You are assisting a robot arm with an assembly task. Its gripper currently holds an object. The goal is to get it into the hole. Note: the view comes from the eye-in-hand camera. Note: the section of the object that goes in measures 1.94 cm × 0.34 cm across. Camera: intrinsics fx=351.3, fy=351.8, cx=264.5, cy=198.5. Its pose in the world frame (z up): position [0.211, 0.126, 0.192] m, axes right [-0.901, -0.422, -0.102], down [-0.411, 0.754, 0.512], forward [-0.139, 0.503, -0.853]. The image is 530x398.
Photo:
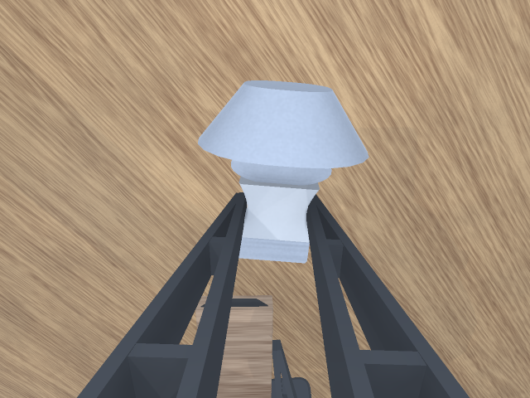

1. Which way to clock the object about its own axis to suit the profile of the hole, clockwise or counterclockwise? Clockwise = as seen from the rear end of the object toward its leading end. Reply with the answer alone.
counterclockwise
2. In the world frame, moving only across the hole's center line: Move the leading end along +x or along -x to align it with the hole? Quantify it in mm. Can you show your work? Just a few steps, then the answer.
Move right ≈ -10.8 mm, along [-0.90, -0.41, -0.14]
Move farther from the camera ≈ -1.0 mm, along [0.07, 0.17, -0.98]
x: -10.8 × -0.9 + -1.0 × 0.07 = 9.6 mm
=> 9.6 mm +x
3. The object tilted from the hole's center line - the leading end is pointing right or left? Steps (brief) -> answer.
Leading end at (271, 257)
30 mm back along its center line: (281, 154)
If it were straight, that would be at (273, 154)
The difference has a component of 7.8 px right
At about 4.04 px/mm, that's 7.8 / 4.04 = 1.9 mm
Its rear end leans asin(1.9 / 30) = 4° that way, so its leading end points left
=> left
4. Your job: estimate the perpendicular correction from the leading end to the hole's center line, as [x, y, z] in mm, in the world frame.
[9.6, 4.2, 2.4]
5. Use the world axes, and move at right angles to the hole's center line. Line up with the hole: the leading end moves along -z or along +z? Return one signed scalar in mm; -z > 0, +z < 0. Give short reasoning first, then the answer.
Move right ≈ -10.8 mm, along [-0.90, -0.41, -0.14]
Move farther from the camera ≈ -1.0 mm, along [0.07, 0.17, -0.98]
z: -10.8 × -0.14 + -1.0 × -0.98 = 2.5 mm
=> -2.5
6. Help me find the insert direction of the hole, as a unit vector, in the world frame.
[-0.43, 0.90, 0.13]
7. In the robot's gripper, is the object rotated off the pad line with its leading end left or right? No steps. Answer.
left
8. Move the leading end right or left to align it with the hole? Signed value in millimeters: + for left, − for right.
10.8
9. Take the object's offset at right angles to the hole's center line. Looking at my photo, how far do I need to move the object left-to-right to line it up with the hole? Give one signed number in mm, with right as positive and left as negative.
-10.8 mm
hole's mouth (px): (234, 302)
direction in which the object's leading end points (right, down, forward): [-0.07, 0.91, 0.40]
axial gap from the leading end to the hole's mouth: 14.8 mm
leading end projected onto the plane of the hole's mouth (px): (271, 299)
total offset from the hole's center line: 10.8 mm
